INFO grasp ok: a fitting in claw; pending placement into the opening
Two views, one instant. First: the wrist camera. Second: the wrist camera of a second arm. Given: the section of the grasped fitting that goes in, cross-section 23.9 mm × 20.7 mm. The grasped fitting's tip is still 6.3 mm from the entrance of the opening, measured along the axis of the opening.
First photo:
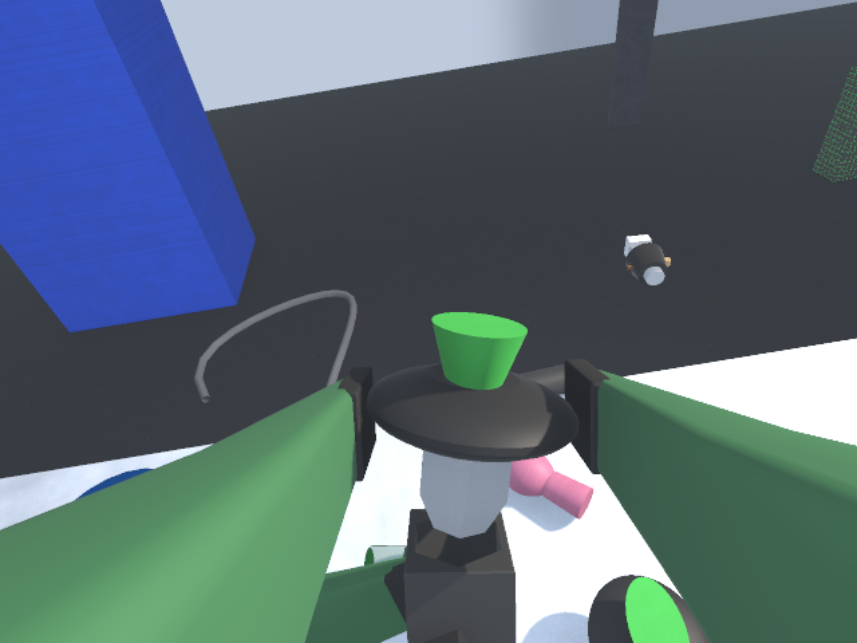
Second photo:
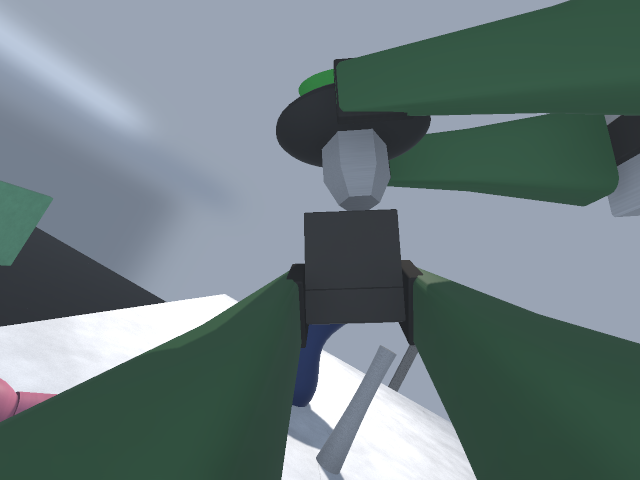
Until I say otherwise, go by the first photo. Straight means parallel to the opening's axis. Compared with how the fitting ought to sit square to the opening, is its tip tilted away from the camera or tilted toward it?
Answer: Toward it
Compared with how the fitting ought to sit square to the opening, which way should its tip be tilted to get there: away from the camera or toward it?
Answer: Away from the camera
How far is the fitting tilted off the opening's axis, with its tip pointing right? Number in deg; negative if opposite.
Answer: -7
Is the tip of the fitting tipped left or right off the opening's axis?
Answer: left
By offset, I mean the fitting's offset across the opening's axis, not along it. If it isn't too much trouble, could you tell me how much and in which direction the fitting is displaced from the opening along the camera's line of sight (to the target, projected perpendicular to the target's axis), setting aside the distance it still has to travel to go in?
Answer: 4 mm toward the camera
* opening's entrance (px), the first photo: (456, 536)
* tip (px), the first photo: (458, 522)
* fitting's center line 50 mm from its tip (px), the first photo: (478, 325)
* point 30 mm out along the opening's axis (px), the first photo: (452, 426)
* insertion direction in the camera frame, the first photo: [0.04, 0.98, 0.17]
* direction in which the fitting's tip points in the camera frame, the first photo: [-0.08, 0.99, 0.15]
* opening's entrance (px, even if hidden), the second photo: (348, 221)
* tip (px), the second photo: (359, 203)
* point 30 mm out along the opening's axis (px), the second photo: (345, 141)
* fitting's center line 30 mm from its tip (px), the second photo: (352, 131)
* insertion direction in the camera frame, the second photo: [0.03, 0.98, -0.22]
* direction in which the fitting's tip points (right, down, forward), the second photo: [0.05, 0.94, -0.34]
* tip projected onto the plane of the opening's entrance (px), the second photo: (360, 221)
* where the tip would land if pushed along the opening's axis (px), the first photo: (459, 545)
